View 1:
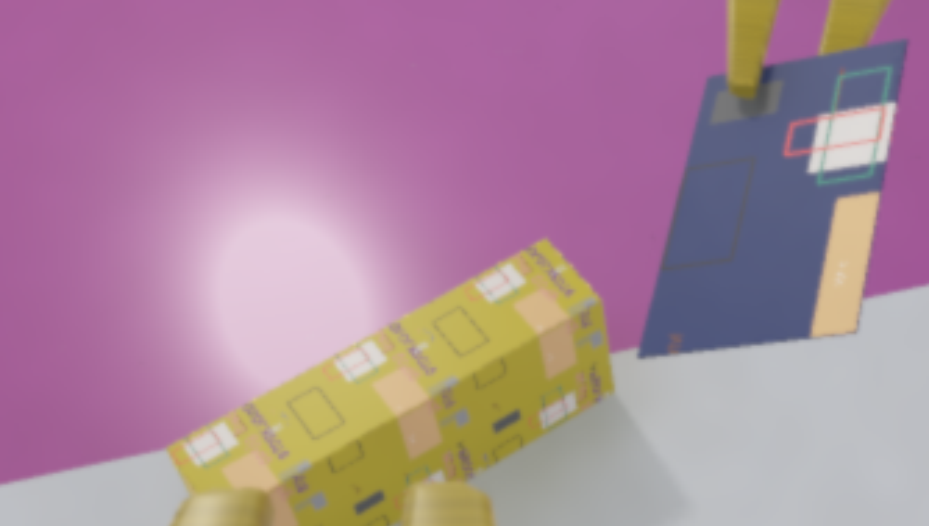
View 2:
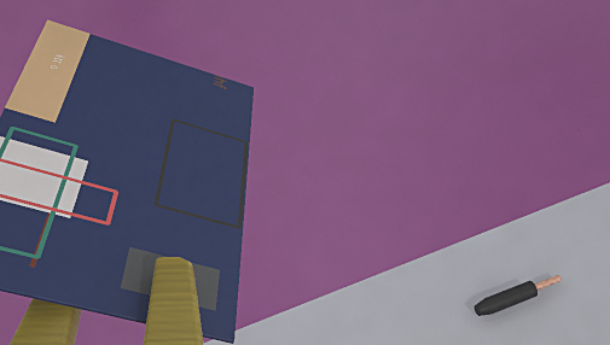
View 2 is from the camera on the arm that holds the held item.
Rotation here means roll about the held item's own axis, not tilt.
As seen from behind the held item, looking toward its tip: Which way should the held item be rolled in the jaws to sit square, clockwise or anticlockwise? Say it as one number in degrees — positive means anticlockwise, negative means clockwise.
+23.4
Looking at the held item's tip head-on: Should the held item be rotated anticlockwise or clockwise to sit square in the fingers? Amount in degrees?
clockwise, 23.4°
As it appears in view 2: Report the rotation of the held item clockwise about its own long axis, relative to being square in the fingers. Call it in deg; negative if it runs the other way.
+23.4
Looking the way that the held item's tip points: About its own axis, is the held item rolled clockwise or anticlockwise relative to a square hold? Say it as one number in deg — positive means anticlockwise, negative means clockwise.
-23.4
